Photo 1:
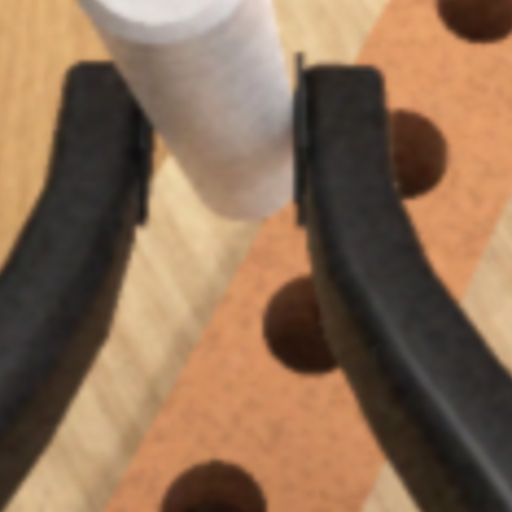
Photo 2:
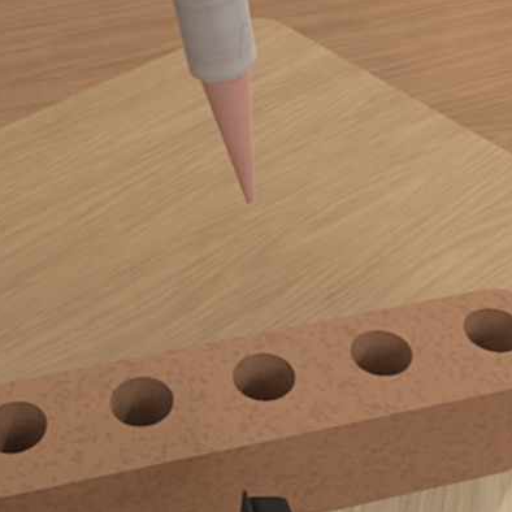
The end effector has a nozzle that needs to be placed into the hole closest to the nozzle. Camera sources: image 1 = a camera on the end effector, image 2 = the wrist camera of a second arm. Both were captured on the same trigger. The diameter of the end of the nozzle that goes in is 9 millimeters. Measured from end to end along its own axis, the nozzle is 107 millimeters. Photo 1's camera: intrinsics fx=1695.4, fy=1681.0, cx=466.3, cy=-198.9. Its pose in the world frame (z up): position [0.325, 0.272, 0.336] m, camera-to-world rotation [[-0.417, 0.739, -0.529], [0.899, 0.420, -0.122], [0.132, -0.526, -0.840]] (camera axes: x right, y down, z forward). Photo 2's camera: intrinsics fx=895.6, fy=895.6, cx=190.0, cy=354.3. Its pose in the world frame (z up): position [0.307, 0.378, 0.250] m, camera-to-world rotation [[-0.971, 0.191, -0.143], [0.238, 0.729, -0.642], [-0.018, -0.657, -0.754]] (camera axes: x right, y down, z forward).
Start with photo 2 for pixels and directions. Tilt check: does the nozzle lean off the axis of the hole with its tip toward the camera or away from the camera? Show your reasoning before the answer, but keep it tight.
If it were straight, the nozzle would be seen about 51° from end-on
It's seen about 48° from end-on
Its top leans 51 - 48 = 3° toward the camera, so its tip points away from the camera
Answer: away
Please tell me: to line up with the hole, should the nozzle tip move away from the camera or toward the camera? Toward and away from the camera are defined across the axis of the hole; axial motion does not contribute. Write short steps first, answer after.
Photo 2: tip at (250, 199), hole at (264, 376)
Photo 1: tip at (265, 210), hole at (313, 324)
Let g be the gap along the axis, d the offset away from photo 2's camera, and s the offset to the right in photo 2
s ≈ -4.8 mm
In photo 2 it looks 34.2 mm out along the axis: 0.64 g + 0.77 d + 0.01 s = 34.2
In photo 1 it looks -8.4 mm across the axis (right is positive): -0.83 d + 0.56 s = -8.4
Solving: g = 45.2 mm, d = 6.9 mm
Answer: toward
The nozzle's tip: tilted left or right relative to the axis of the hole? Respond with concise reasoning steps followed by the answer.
Tip at (250, 199)
30 mm back along its center line: (223, 68)
If it were straight, that would be at (256, 61)
The difference has a component of 31.9 px left
At about 5.89 px/mm, that's 31.9 / 5.89 = 5.4 mm
Its top leans asin(5.4 / 30) = 10° that way, so its tip points right
Answer: right
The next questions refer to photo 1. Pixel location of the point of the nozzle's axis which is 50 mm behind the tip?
(232, 128)
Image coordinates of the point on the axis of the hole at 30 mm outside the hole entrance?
(326, 261)
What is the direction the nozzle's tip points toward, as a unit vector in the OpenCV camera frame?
[-0.05, 0.38, 0.93]
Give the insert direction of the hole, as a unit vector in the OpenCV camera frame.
[-0.13, 0.53, 0.84]
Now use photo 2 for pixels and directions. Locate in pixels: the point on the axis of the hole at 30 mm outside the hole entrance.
(270, 282)
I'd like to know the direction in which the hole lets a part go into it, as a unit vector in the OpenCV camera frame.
[0.02, 0.66, 0.75]
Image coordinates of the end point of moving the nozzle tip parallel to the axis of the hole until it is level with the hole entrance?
(244, 352)
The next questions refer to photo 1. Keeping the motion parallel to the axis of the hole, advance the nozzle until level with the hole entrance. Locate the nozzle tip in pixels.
(254, 313)
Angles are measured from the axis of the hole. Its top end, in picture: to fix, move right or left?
right
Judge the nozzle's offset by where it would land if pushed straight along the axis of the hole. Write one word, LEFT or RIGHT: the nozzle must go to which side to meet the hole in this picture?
RIGHT
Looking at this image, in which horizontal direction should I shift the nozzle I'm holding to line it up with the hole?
To the right.
